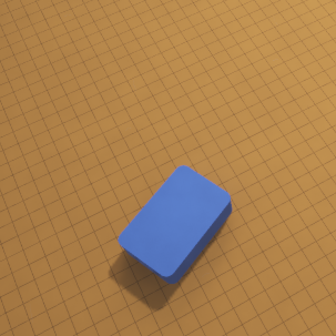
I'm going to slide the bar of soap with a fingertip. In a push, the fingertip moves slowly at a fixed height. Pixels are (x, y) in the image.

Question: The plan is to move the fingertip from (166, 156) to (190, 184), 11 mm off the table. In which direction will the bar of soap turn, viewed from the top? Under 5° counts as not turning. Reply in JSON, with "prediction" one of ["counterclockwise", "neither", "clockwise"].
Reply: {"prediction": "clockwise"}
